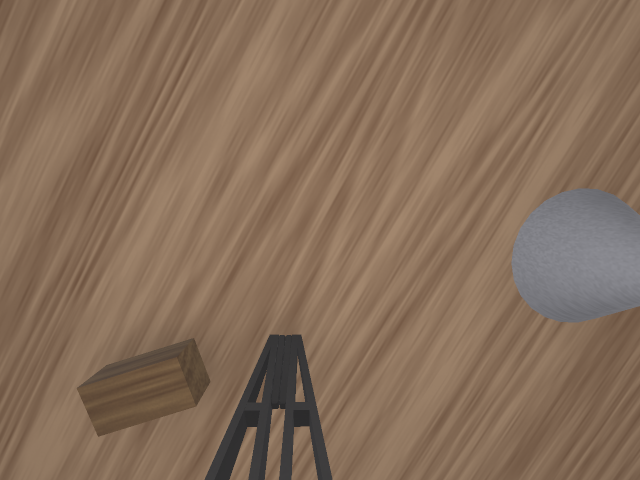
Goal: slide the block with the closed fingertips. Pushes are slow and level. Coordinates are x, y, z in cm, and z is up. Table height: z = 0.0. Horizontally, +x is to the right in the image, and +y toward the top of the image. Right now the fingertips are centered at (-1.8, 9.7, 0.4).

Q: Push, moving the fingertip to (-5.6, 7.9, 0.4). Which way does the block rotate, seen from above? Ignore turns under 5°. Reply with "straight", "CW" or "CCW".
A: CW

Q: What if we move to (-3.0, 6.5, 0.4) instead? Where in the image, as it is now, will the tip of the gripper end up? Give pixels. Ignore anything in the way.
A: (257, 414)
